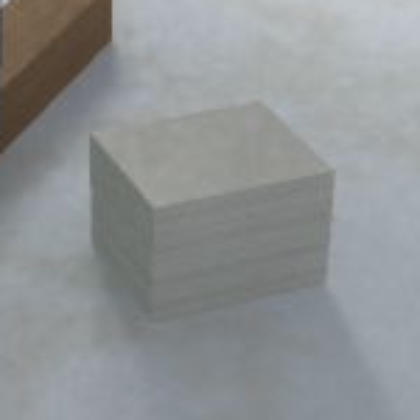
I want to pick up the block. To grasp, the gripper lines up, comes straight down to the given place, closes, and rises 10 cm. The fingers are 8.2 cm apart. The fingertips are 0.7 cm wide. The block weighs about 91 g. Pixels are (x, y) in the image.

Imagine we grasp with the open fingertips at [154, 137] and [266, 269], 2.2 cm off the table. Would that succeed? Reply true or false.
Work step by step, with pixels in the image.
Way in: clear.
The fingers overlap it by 1.6 cm from their tips.
Width at the pads: 4.6 cm
Once gripped, the pads press on it head-on.
Weight: about 91 g
Center of mass: [208, 208], 0.2 cm horizontally from the middle of where it's gripped
The pads can hold that.
Answer: true
